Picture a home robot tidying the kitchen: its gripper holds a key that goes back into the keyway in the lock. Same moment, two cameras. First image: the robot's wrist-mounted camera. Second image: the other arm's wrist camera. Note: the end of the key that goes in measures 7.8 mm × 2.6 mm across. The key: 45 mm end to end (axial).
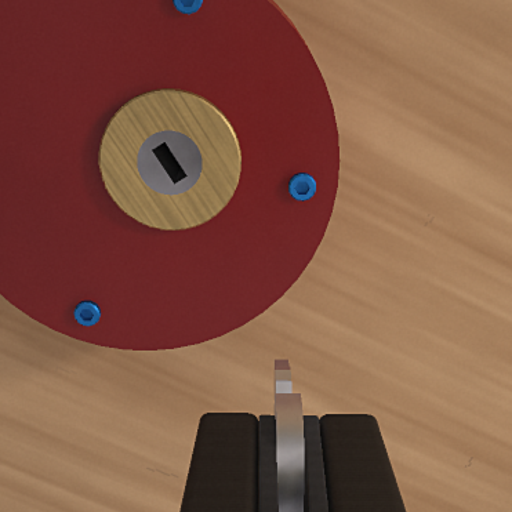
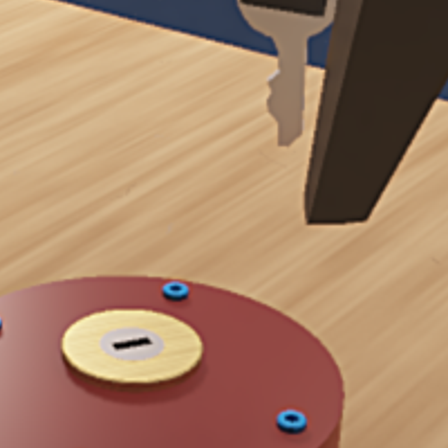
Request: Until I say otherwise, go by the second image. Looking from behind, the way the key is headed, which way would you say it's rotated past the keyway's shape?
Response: Clockwise.
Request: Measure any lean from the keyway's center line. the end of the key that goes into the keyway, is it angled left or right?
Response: right
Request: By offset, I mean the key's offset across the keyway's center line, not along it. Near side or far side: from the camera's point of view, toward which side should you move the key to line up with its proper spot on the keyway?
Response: Near side
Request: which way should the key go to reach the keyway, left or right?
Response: left
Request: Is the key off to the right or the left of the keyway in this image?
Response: The right
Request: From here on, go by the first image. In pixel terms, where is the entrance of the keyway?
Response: (169, 163)
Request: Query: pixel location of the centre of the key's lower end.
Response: (281, 365)
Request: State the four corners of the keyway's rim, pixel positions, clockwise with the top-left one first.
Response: (151, 150), (164, 141), (187, 176), (174, 184)
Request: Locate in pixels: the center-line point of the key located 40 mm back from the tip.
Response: (288, 492)
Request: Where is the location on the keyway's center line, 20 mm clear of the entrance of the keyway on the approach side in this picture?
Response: (159, 188)
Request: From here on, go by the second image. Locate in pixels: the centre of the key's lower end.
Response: (283, 144)
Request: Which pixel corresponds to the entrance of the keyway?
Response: (131, 343)
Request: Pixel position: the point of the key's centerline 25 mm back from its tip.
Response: (288, 31)
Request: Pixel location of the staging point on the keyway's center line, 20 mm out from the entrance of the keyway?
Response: (134, 260)
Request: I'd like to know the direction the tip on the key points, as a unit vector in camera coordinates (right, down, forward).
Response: [0.03, 0.89, 0.45]
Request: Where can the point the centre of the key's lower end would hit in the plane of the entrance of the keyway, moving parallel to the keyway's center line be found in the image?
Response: (270, 306)
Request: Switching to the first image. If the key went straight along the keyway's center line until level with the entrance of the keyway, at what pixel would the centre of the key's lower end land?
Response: (276, 284)
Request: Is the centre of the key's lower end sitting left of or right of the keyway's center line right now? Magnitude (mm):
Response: right, 26.0 mm
